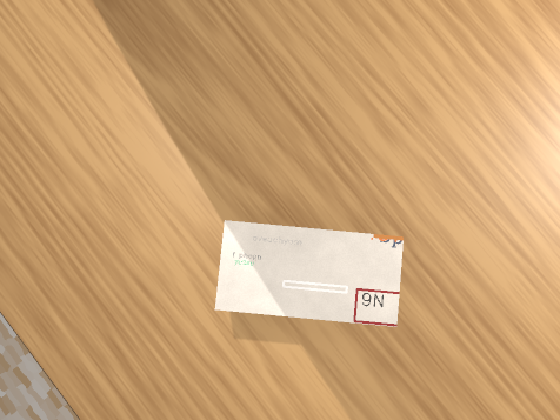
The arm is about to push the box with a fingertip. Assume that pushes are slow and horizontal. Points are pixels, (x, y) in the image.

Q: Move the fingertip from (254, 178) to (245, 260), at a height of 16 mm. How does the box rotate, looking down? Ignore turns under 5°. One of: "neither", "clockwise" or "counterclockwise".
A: counterclockwise
